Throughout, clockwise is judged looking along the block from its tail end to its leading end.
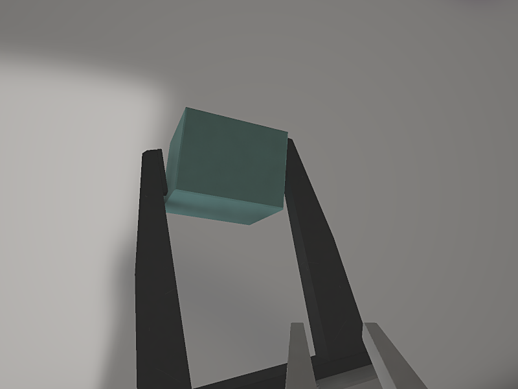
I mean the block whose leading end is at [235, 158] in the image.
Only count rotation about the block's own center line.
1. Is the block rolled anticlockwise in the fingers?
Yes
